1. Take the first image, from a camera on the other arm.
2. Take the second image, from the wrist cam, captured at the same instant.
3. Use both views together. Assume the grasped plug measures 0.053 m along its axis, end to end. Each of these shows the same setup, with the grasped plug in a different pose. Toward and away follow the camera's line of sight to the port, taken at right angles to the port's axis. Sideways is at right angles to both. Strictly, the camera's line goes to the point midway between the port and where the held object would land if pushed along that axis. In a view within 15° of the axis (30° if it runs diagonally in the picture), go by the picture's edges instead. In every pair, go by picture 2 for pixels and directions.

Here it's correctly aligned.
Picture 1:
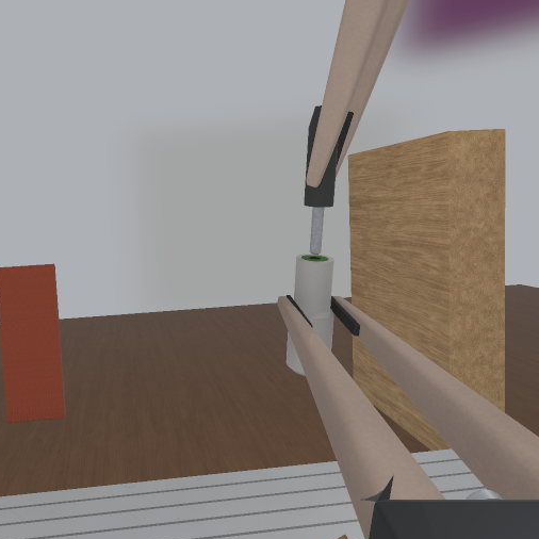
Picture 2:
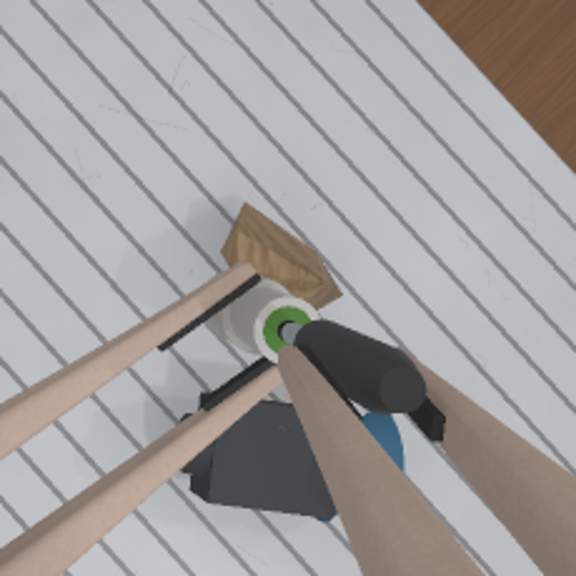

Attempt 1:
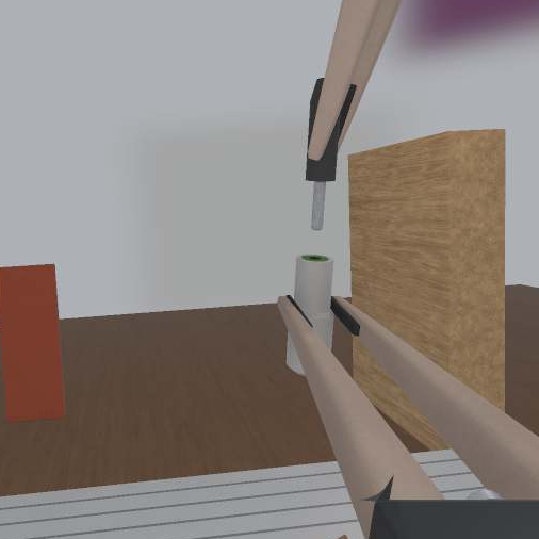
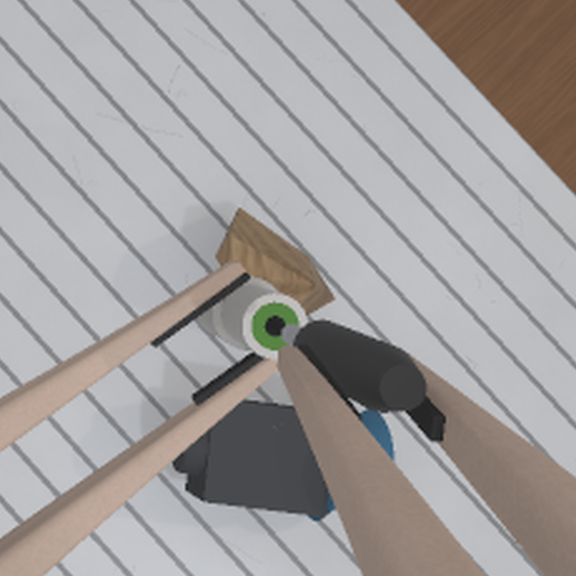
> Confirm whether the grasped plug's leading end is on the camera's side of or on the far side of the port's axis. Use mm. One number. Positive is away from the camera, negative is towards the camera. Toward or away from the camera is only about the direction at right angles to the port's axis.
-0.1

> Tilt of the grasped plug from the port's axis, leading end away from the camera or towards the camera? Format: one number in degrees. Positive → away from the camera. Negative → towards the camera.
0
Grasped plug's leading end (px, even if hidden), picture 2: (290, 333)
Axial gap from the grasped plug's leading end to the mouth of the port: 10.8 mm
